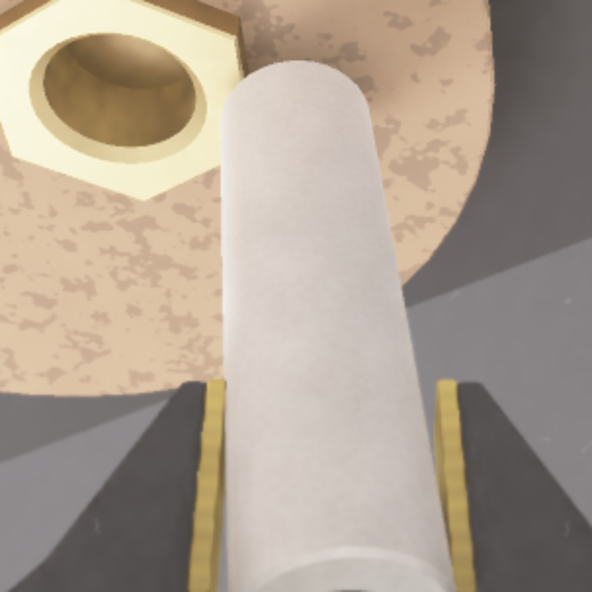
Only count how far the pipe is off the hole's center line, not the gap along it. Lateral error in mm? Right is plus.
22.8 mm
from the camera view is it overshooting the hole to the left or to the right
to the right
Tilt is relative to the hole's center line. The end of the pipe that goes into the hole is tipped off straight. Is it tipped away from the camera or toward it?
away
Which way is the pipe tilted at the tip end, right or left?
Left
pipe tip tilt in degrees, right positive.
-5
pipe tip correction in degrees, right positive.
5
